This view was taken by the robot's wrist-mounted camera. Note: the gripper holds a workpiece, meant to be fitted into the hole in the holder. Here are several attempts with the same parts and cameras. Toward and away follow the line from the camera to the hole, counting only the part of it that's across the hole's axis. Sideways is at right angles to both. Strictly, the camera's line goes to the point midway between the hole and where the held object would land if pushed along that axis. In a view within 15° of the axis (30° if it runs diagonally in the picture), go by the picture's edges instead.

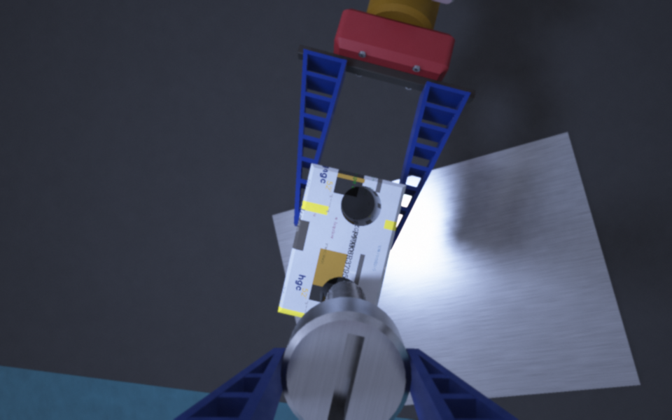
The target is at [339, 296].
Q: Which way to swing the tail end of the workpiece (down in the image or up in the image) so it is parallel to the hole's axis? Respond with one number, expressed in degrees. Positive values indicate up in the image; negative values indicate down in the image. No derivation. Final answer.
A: 0
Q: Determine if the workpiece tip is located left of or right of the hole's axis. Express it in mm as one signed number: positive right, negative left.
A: 3.0
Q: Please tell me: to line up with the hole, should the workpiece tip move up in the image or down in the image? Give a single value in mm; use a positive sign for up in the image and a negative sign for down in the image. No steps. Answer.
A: -0.7
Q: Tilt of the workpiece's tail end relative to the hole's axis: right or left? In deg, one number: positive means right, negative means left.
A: 0

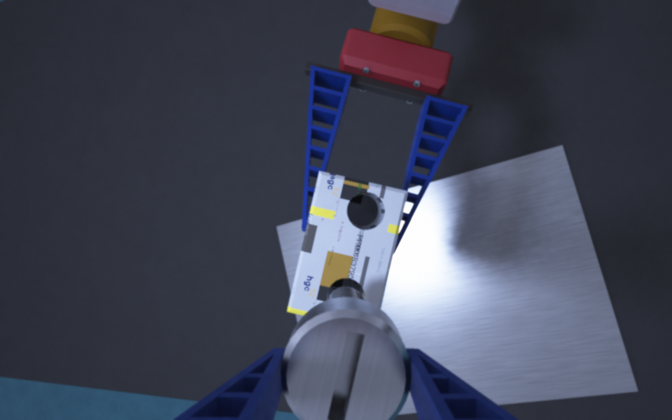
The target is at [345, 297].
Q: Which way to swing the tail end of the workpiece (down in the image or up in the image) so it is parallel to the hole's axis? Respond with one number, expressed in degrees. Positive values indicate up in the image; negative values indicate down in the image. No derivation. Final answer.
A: 0
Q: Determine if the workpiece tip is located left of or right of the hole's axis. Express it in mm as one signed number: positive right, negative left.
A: -0.1
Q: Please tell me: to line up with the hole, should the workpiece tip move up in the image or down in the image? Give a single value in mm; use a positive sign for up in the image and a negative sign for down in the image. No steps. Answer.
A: -0.1
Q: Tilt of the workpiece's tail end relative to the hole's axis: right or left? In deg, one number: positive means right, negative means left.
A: 0

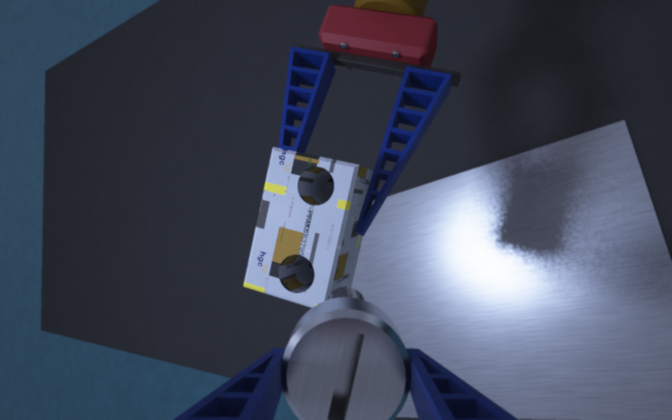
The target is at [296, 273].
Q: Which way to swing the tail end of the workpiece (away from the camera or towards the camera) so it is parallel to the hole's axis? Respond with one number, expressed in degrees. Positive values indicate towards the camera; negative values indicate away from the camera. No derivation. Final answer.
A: -13
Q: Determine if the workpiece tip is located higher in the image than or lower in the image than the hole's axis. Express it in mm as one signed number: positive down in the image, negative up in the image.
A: 26.4
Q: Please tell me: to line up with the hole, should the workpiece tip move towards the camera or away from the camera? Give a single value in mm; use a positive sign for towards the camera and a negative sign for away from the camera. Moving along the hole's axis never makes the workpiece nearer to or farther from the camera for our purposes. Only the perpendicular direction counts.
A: -19.1
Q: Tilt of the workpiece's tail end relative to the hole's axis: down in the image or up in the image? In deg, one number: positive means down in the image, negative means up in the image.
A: 8

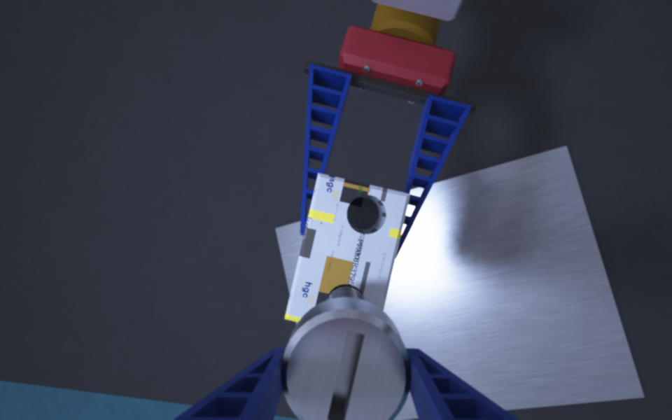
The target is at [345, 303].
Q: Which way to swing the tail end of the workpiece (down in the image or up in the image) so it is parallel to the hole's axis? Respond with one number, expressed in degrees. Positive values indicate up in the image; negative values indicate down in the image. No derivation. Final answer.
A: 0
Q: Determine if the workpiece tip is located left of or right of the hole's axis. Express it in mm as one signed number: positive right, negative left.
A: 0.0
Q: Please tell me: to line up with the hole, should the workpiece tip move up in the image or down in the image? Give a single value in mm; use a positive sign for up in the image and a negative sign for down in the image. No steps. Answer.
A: -1.9
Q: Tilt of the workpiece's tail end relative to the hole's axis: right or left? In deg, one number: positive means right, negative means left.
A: 0

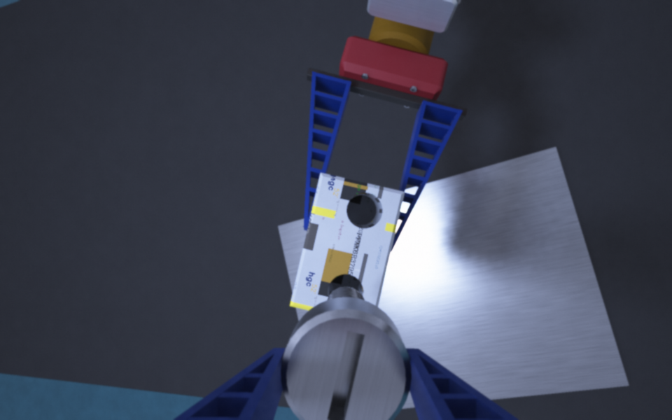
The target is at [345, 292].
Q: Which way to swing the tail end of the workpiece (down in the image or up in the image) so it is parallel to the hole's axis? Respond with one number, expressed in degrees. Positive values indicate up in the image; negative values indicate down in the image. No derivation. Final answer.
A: 0
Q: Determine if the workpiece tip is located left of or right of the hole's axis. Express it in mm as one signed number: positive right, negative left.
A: 0.0
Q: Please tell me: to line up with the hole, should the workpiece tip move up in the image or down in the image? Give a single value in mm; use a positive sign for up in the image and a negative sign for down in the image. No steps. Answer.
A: 0.0
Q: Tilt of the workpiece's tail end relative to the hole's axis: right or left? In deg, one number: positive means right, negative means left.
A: 0

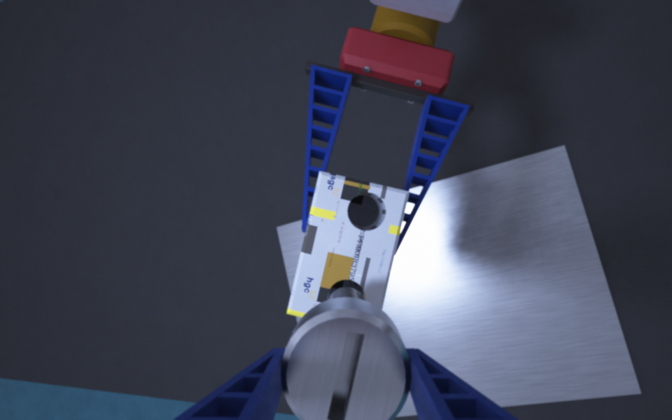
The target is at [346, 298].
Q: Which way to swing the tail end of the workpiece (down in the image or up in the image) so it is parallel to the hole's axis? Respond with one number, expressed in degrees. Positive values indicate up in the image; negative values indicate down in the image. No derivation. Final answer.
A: 0
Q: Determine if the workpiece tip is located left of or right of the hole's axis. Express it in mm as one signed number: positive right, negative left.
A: 0.0
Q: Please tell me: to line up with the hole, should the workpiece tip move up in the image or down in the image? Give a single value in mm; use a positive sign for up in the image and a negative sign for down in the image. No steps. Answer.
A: -0.2
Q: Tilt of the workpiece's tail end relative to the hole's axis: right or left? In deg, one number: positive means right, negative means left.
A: 0

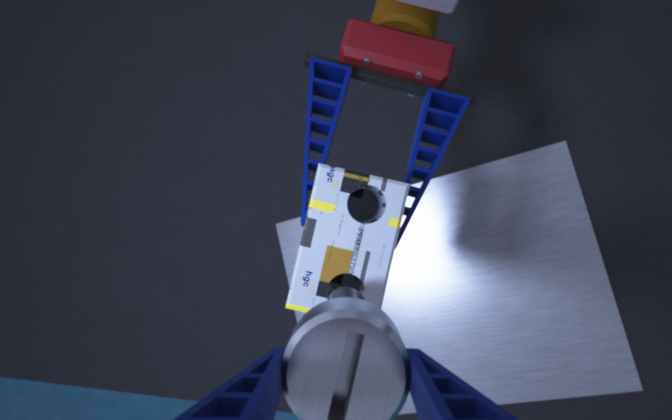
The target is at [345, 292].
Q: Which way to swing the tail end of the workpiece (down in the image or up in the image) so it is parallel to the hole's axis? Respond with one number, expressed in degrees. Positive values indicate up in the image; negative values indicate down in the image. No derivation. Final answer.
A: 0
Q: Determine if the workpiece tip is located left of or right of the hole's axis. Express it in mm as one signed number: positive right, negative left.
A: -0.2
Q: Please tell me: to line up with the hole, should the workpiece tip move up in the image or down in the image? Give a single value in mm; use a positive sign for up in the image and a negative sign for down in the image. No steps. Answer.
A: 3.4
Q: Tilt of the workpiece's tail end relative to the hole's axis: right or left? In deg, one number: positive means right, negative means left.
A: 0

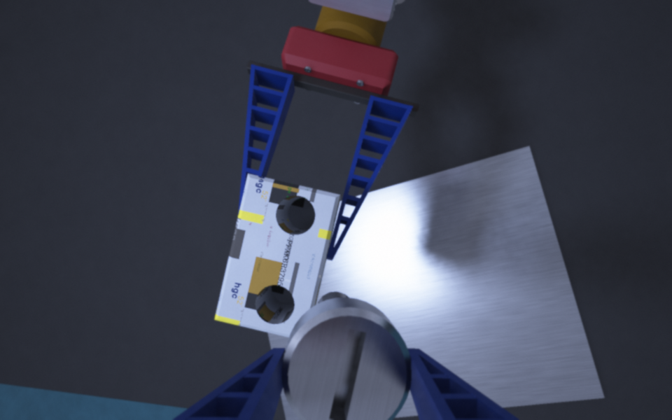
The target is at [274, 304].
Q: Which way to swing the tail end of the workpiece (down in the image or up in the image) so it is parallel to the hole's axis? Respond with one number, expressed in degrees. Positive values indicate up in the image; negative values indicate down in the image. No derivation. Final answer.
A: -2
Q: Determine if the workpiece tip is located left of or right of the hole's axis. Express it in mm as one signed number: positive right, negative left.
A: 31.7
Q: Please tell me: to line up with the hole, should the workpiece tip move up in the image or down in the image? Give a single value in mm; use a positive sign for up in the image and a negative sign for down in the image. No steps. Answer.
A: 0.2
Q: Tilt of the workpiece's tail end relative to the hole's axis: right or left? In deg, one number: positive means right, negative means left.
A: 4
